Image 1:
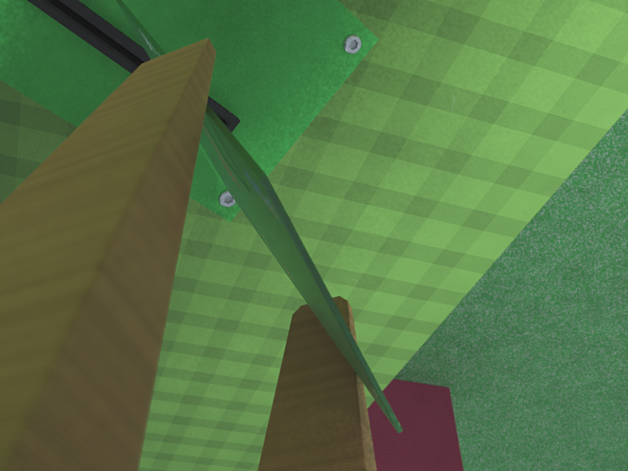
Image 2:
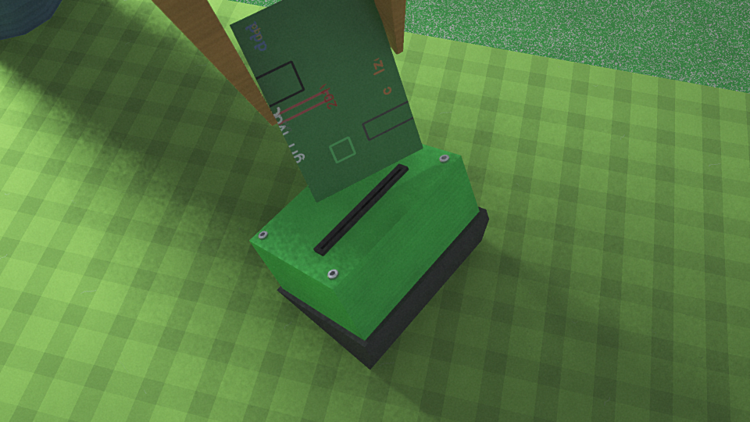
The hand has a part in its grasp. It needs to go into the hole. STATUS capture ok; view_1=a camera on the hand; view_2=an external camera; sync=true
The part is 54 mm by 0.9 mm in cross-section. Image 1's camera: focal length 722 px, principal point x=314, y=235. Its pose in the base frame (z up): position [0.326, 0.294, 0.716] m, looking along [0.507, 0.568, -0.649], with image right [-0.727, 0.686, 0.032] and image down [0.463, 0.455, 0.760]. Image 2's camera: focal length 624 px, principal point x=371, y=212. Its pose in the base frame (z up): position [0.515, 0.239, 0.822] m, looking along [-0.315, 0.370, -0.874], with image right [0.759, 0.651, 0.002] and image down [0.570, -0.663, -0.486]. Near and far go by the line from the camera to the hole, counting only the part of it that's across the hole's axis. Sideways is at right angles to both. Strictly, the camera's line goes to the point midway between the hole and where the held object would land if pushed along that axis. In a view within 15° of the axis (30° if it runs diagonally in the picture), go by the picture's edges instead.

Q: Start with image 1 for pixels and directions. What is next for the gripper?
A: Tilt the part's back end 3 deg nearer to the camera, pivoting on its leading end. Roll it 23 deg anticlockwise, as seen from its back end. Shift the part 3.2 mm to the left and 9.9 mm nearer to the camera. Then slide it straight in.
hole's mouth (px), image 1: x=136, y=61
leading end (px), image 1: x=179, y=104
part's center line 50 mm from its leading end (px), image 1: x=253, y=205
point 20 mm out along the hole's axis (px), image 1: x=152, y=87
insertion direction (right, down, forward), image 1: [-0.36, -0.47, 0.81]
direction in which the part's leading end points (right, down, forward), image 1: [-0.40, -0.49, 0.77]
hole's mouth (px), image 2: x=362, y=206
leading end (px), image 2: x=370, y=175
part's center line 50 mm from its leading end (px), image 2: x=331, y=78
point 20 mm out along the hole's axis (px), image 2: x=345, y=174
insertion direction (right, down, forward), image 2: [0.34, 0.69, 0.64]
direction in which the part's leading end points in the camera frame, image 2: [0.31, 0.73, 0.61]
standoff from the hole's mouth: 10.7 mm
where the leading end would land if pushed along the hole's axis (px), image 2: x=378, y=192
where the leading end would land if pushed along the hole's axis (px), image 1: x=170, y=89
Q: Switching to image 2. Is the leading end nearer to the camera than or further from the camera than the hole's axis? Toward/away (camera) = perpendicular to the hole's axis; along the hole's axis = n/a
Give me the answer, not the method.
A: further
